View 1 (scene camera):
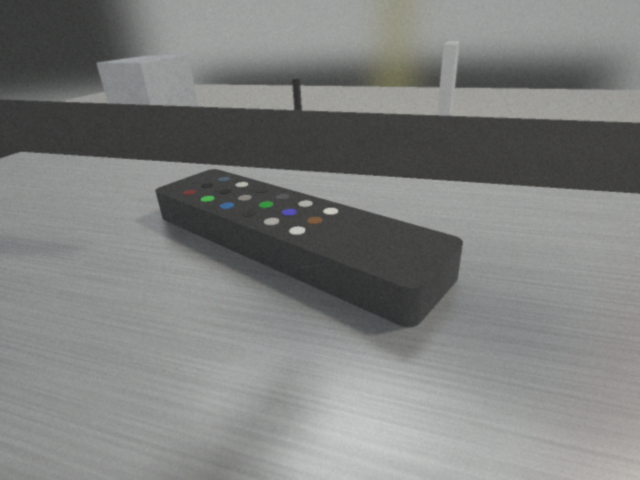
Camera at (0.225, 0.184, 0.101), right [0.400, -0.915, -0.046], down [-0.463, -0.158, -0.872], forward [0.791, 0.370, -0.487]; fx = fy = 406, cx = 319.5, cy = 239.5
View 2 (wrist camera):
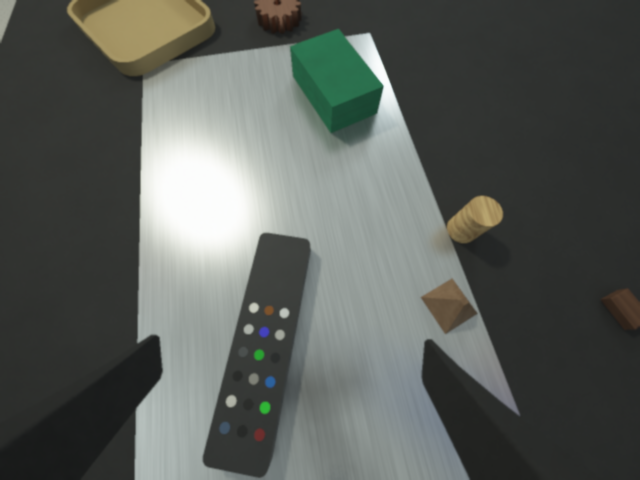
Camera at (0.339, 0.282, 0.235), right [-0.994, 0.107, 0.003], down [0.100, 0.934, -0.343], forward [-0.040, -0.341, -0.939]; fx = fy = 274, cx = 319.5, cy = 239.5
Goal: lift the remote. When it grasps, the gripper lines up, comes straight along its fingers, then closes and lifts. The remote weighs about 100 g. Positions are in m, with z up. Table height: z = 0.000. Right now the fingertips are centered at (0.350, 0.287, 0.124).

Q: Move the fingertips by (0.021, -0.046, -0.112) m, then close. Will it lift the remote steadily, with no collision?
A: Yes.

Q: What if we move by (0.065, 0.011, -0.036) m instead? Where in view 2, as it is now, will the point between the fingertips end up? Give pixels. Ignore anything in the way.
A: (163, 394)

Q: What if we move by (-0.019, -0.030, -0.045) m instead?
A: (329, 291)
